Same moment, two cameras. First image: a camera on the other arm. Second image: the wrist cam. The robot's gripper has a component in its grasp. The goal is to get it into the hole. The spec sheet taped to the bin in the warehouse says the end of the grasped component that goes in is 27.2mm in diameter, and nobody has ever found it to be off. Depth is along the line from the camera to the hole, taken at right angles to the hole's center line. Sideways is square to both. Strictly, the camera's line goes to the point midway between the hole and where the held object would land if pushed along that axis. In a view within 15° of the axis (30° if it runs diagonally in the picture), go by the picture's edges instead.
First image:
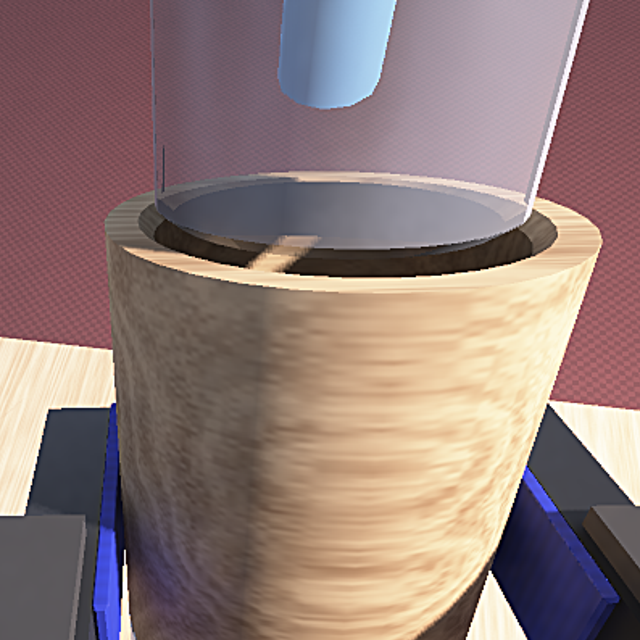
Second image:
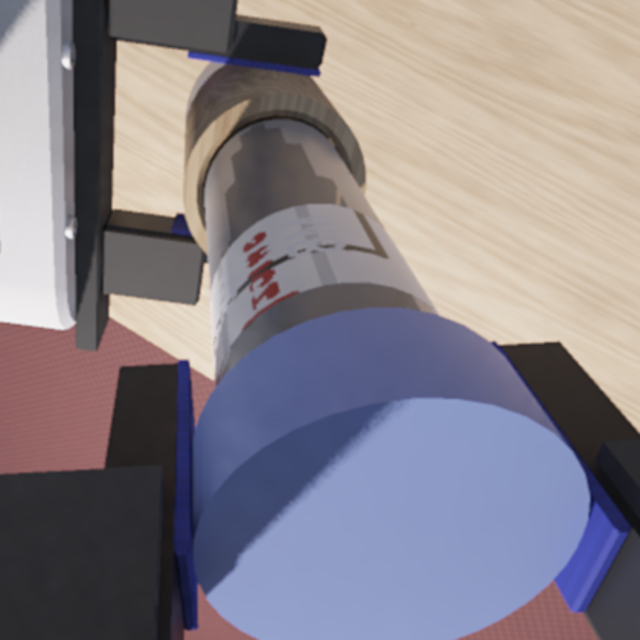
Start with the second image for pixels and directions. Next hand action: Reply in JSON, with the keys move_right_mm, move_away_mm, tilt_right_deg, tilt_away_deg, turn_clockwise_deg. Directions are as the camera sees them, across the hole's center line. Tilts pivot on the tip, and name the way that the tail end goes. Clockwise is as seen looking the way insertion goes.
{"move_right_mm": -0.1, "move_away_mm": 0.3, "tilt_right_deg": 0, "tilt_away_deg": 0, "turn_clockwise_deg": 0}

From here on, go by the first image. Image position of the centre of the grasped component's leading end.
(330, 212)

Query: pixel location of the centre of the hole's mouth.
(334, 214)

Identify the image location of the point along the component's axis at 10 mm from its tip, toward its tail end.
(348, 61)

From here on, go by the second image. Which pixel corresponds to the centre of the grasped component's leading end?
(274, 193)

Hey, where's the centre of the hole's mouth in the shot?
(274, 194)

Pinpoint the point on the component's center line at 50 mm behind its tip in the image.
(313, 322)

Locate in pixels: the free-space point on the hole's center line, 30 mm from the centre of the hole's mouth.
(293, 260)

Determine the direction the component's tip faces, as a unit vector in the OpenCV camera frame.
[-0.01, -0.63, 0.78]

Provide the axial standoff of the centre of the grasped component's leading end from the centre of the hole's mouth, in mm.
0.2 mm

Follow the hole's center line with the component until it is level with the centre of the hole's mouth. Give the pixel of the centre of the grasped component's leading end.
(274, 193)

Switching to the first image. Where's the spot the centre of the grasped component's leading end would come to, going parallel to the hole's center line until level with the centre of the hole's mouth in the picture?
(330, 215)

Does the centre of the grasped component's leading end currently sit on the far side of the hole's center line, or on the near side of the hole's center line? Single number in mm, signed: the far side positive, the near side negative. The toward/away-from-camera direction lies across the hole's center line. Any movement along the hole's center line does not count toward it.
-0.1
